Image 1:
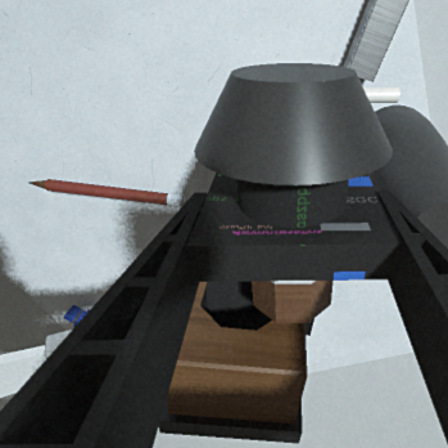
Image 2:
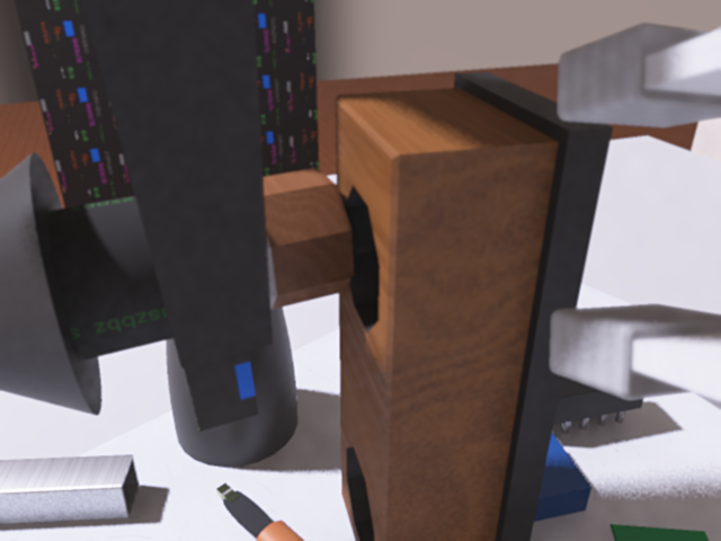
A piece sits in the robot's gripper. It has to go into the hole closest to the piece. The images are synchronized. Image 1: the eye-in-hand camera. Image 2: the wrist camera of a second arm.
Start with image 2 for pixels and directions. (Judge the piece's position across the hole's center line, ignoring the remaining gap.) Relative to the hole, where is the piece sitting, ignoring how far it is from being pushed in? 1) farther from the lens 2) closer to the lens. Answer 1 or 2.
1
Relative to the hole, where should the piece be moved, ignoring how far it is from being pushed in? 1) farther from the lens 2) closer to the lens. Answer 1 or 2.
2
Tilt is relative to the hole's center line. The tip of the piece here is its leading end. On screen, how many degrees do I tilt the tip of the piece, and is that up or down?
6°, down
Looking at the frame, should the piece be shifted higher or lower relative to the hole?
Lower
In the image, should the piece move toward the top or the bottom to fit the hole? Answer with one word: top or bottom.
bottom
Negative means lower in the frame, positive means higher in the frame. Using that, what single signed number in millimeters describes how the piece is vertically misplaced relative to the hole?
+7.5 mm
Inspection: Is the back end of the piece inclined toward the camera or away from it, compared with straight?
The back end is inclined 6° toward the camera.
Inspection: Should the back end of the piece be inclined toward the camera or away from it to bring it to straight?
The back end should be inclined 6° away from the camera.
